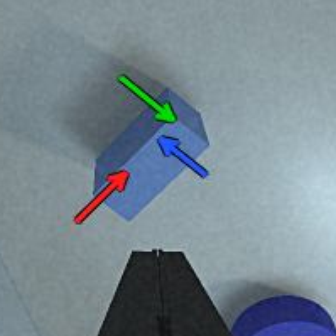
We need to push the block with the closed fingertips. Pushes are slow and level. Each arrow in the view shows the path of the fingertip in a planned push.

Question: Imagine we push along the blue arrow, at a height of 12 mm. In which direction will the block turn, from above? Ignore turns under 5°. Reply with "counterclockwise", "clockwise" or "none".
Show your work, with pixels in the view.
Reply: The push goes from [204, 174] to [161, 140].
In the view, it goes mostly left.
The center of mass is at [148, 153]. Projected to the push's height, it's at [148, 148].
The push's line passes above the center of mass.
Pushing left, above the center of mass, turns it counterclockwise.
Answer: counterclockwise
